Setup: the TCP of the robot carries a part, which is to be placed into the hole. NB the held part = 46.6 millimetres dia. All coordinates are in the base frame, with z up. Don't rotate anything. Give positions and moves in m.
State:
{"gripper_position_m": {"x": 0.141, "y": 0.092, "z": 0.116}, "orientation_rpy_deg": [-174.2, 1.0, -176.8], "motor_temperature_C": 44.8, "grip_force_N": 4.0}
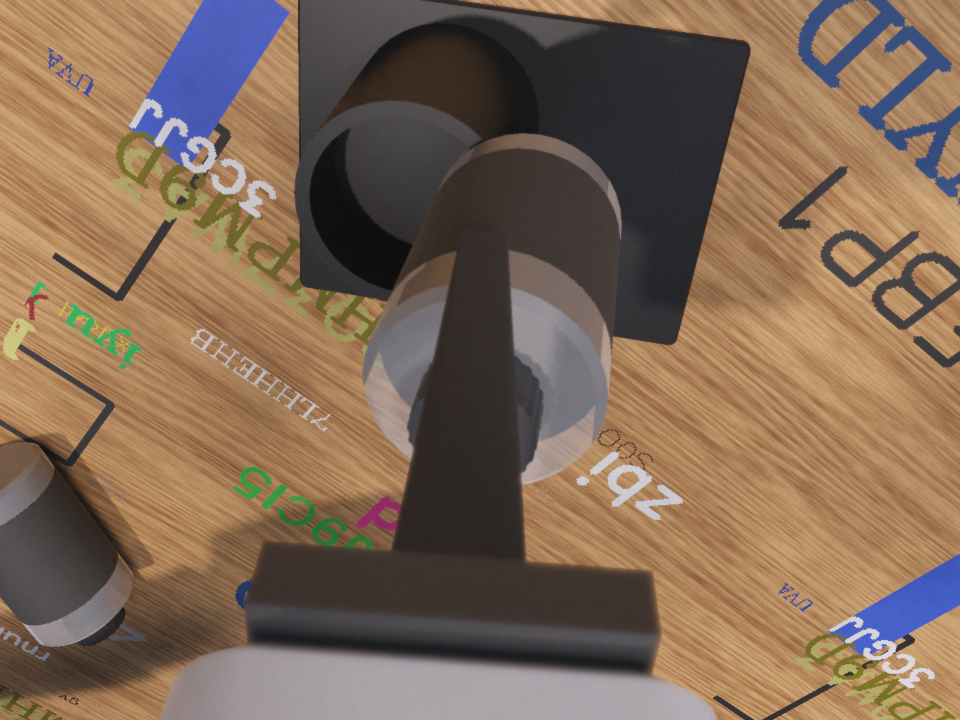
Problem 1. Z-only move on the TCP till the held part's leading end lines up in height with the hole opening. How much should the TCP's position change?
{"x": 0.000, "y": 0.000, "z": -0.002}

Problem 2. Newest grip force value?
4.0 N
